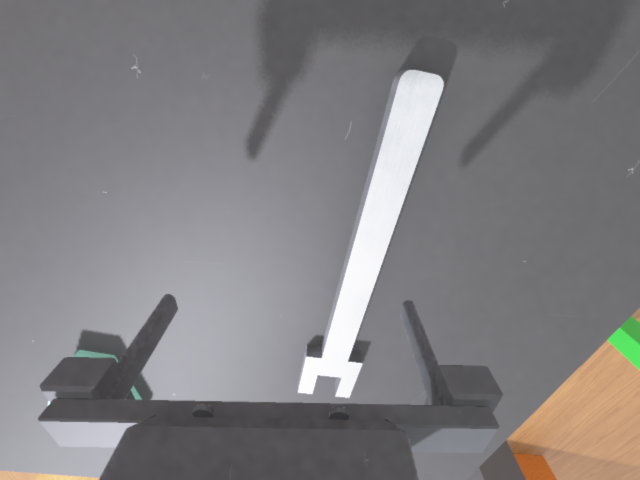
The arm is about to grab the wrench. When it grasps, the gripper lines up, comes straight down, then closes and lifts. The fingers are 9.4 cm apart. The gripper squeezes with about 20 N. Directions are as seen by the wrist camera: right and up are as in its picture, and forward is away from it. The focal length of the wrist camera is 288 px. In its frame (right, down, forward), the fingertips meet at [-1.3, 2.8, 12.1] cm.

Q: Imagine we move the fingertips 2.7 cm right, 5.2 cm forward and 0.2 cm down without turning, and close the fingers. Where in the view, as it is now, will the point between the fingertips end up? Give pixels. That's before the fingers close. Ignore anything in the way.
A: [344, 288]

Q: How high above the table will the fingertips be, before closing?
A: 0.5 cm

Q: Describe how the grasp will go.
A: It's held firmly, and lifts cleanly.
